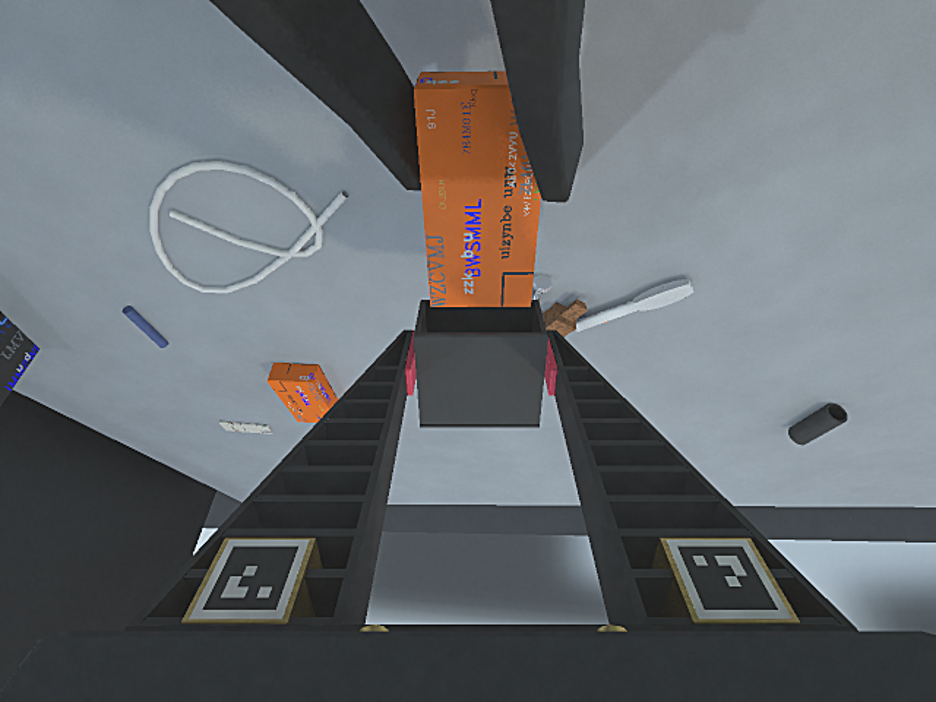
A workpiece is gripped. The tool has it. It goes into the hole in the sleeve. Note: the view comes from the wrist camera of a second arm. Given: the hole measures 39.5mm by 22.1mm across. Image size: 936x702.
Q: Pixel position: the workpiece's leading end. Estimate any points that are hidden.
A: (480, 294)

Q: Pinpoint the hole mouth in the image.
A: (480, 316)

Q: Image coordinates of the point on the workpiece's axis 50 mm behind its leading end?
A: (481, 143)

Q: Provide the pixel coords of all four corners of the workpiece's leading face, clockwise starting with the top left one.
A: (435, 283), (525, 282), (528, 306), (432, 307)

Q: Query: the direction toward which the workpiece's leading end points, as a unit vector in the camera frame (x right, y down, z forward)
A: [0.01, 0.75, 0.66]

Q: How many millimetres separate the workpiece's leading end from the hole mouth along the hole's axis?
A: 7 mm

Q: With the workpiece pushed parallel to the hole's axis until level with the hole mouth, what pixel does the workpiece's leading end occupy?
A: (480, 311)

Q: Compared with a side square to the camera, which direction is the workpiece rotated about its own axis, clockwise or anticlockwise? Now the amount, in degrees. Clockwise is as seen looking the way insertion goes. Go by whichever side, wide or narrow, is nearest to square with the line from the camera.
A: Anticlockwise, 1°

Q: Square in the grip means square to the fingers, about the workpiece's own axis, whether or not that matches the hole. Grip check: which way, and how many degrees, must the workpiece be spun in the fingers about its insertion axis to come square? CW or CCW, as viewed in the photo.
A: CW 24°

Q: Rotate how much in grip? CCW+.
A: -24°

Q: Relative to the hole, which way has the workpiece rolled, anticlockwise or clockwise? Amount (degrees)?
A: 0°

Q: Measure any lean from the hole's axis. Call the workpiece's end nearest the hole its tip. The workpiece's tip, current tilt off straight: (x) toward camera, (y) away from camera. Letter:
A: y

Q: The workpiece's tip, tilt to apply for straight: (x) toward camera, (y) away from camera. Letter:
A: x

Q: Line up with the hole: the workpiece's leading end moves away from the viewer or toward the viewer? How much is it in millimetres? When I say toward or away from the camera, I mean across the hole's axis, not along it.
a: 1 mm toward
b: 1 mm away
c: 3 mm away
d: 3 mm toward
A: d

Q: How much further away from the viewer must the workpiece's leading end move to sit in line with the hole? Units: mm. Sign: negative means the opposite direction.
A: -3
